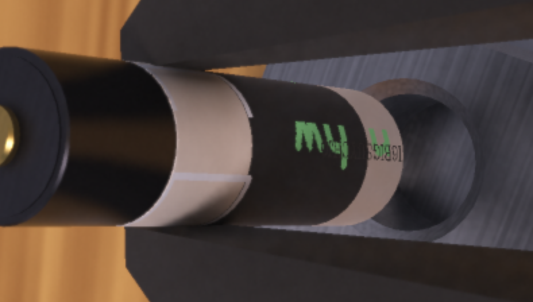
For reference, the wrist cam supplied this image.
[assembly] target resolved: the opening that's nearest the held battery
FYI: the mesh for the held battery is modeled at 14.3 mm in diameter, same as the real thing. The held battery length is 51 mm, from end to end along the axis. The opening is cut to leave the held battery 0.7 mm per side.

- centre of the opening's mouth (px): [401, 162]
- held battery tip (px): [343, 157]
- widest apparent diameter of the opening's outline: 138 px
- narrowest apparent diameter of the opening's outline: 132 px
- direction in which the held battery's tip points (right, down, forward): [0.71, 0.05, 0.70]
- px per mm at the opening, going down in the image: 8.9
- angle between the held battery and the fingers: 64.5°
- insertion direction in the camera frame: [0.61, 0.03, 0.79]
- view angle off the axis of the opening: 21.9°
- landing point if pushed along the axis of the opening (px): [397, 158]

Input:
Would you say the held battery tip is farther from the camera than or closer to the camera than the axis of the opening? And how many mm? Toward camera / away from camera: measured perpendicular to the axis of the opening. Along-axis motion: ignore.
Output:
0.5 mm farther

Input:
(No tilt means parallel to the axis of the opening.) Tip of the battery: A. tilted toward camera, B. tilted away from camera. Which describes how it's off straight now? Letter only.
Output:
A

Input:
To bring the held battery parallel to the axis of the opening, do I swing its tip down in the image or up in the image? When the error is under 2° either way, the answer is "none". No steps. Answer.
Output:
none
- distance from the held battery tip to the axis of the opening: 0.6 mm
